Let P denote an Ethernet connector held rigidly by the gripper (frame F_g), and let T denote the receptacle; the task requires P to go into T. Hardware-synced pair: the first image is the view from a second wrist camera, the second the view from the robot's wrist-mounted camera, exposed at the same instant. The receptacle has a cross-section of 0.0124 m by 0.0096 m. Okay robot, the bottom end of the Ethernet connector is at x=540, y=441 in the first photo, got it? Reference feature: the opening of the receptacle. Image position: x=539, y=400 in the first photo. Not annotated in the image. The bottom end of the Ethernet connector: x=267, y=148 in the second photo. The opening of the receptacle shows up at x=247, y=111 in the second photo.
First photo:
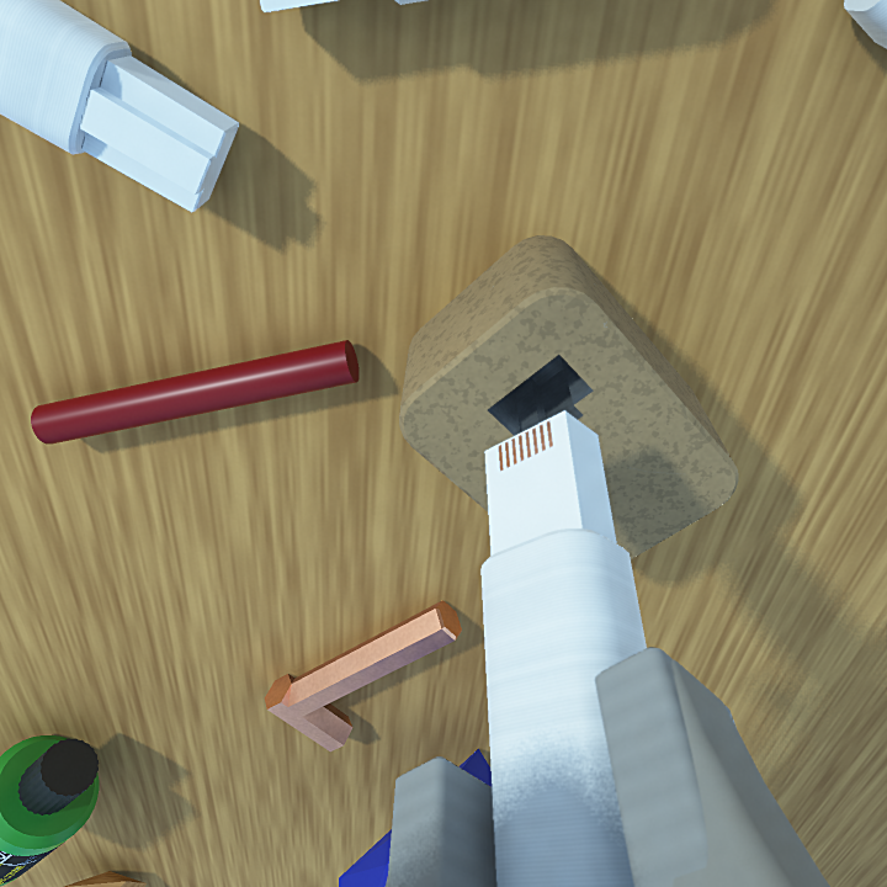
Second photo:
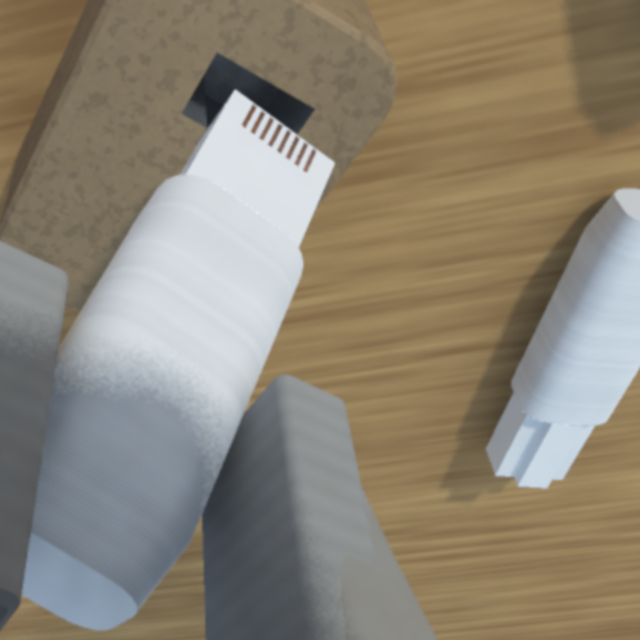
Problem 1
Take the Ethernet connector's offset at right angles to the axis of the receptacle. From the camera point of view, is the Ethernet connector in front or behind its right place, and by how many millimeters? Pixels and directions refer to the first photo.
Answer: In front, 2 mm

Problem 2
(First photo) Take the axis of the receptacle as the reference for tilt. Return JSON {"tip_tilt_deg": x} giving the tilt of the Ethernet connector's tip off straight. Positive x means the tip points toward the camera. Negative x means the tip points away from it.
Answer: {"tip_tilt_deg": 22}
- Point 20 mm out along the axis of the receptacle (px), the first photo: x=557, y=493
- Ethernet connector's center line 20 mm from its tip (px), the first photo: x=559, y=604
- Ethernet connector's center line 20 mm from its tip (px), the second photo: x=198, y=283
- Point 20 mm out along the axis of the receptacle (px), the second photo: x=260, y=205
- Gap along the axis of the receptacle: 12 mm
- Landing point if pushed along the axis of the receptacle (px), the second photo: x=258, y=96
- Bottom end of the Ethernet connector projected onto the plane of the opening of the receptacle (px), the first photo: x=531, y=390

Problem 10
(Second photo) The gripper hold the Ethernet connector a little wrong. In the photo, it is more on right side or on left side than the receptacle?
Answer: Right side

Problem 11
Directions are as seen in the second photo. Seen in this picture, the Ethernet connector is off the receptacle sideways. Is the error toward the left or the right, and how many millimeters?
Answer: Toward the right, 1 mm
